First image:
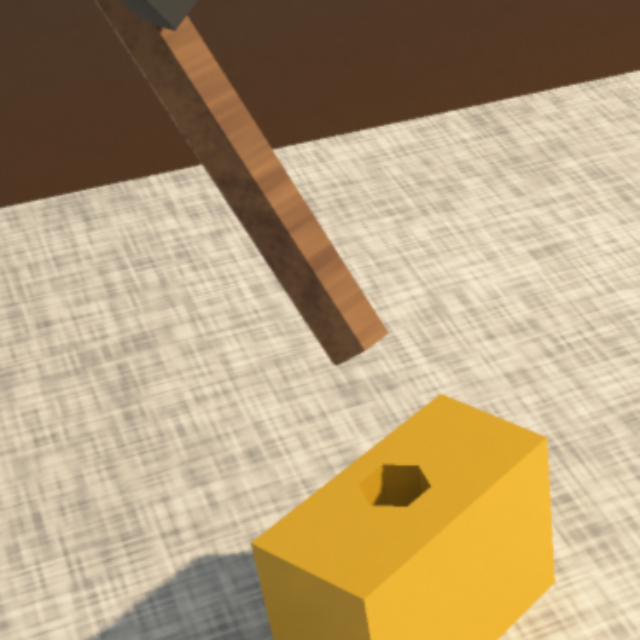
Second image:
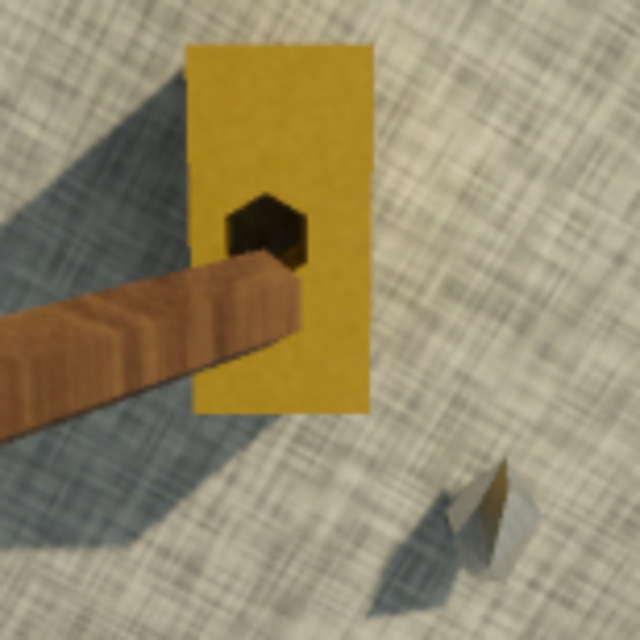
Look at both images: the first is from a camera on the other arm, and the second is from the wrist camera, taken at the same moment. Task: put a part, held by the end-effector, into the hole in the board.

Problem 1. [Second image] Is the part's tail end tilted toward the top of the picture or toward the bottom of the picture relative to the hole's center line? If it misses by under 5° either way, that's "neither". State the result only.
neither
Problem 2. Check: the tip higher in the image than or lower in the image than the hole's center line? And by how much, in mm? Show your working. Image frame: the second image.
Tip at (264, 299), hole at (266, 240)
Gap along the axis ≈ 32.0 mm
Pushed straight in, it lands at (264, 261)
Its miss has a component of 21.8 px toward the bottom of the picture
Scale that way ≈ 7.06 px/mm
Offset = 21.8 / 7.06 = 3.1 mm
So: Lower, 3.1 mm
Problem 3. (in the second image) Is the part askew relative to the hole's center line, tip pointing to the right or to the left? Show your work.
Tip at (264, 299)
30 mm back along its center line: (94, 353)
If it were straight, that would be at (263, 353)
The difference has a component of 173.7 px to the left
At about 10.43 px/mm, that's 173.7 / 10.43 = 16.7 mm
Its tail end leans asin(16.7 / 30) = 34° that way, so its tip points to the right
So: Right
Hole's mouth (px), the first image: (394, 485)
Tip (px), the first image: (360, 348)
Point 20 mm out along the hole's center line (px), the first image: (382, 397)
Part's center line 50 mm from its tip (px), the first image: (185, 76)
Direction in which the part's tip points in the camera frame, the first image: [0.48, 0.82, 0.32]
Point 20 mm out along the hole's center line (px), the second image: (266, 259)
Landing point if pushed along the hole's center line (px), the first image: (382, 493)
